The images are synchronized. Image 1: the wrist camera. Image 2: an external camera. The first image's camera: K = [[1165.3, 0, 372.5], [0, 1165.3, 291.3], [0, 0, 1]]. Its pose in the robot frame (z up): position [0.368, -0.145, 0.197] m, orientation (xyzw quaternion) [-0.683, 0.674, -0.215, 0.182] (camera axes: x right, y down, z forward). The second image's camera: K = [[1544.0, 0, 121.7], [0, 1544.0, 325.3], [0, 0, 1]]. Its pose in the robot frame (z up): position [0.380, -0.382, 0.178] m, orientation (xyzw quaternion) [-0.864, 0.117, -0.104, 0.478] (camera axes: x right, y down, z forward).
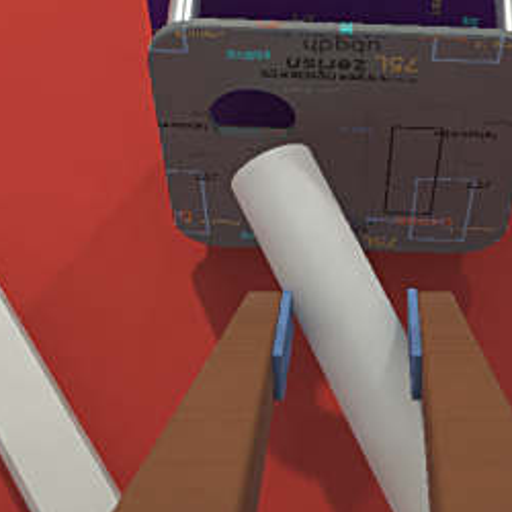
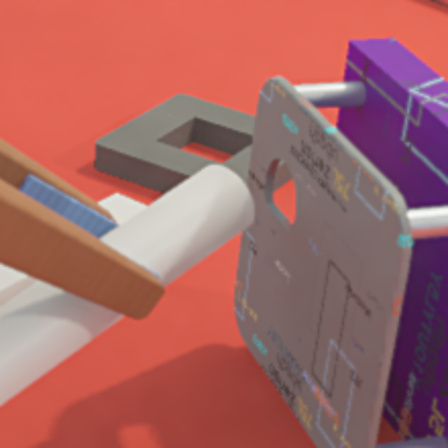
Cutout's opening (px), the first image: (252, 119)
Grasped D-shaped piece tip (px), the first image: (270, 169)
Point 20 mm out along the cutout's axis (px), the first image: (245, 212)
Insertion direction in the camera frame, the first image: [0.00, -0.84, 0.54]
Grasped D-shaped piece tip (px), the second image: (226, 198)
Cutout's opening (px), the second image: (279, 196)
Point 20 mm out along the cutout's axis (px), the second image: (185, 204)
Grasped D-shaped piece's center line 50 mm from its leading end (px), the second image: (39, 329)
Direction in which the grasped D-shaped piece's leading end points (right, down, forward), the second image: [0.70, -0.51, 0.51]
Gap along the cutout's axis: 13 mm
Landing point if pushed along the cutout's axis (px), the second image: (289, 192)
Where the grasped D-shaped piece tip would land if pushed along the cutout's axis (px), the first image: (274, 109)

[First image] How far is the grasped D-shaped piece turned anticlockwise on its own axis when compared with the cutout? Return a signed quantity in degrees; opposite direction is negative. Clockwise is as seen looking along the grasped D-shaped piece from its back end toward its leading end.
3

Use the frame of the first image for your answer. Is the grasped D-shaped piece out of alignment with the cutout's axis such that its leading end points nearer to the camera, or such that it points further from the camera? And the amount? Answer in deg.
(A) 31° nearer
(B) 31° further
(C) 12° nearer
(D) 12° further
C

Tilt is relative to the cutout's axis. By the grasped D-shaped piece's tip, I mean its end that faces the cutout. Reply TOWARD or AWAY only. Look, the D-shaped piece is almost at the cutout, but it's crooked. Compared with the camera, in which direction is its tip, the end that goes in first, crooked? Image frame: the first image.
TOWARD

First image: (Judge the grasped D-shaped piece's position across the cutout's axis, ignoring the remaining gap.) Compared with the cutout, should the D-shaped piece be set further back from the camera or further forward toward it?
Further back

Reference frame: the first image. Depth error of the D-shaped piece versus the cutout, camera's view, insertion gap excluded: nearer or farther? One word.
nearer

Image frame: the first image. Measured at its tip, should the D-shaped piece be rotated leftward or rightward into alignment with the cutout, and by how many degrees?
Rightward, 28°

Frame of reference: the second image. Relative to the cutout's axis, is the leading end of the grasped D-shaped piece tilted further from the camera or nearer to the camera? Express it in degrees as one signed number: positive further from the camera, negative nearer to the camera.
19

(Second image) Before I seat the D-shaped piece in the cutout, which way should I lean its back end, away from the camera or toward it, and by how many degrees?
Away from the camera, by 19 degrees.
